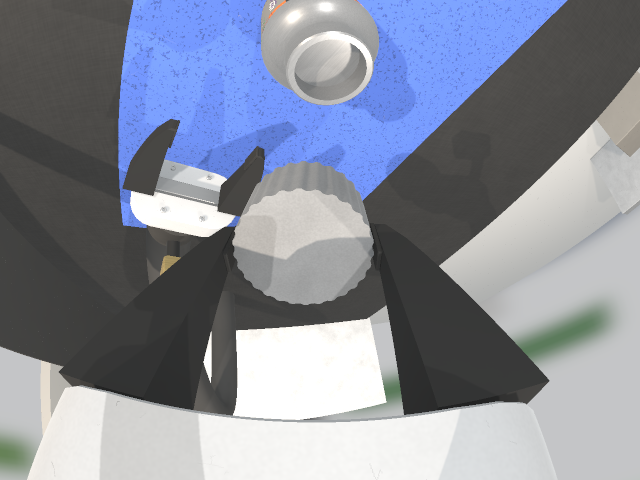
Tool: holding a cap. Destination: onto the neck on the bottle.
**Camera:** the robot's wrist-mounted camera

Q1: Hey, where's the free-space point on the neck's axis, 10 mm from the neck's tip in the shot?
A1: (334, 80)

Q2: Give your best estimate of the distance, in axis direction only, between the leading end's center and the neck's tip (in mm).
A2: 69

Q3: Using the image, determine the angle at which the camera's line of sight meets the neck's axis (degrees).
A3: 31

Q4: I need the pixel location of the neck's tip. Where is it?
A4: (331, 71)

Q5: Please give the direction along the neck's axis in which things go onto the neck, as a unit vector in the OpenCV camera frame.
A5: [-0.15, -0.87, 0.47]

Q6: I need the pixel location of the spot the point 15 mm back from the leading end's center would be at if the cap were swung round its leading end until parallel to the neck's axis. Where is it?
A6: (310, 246)

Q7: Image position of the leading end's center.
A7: (305, 217)

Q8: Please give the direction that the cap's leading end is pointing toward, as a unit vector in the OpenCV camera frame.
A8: [0.00, -0.55, 0.84]

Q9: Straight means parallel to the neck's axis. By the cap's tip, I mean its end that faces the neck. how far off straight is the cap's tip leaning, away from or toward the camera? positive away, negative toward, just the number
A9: +30°

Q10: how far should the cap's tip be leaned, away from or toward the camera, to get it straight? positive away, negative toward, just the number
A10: -30°

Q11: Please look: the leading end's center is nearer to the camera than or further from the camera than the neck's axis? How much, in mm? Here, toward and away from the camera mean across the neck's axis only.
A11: 27 mm further

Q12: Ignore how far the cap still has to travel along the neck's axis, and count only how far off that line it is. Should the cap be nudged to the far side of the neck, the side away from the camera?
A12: No

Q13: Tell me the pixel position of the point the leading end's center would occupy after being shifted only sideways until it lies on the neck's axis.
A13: (364, 163)

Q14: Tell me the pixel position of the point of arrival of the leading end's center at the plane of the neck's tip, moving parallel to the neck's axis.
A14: (291, 119)
